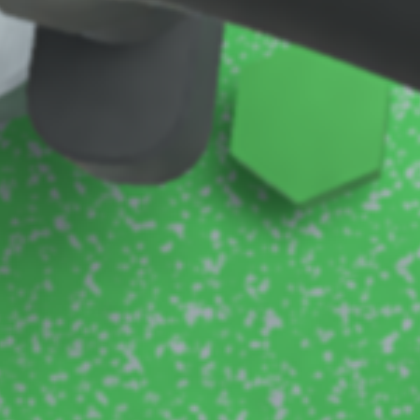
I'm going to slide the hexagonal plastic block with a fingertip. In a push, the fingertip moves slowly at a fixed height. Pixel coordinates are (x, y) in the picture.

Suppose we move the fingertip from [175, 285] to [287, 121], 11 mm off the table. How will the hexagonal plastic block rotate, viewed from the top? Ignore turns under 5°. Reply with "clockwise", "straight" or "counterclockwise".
clockwise

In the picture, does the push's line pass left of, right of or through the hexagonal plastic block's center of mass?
Left of it

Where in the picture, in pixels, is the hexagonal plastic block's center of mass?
[312, 123]

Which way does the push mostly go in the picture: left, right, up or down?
up
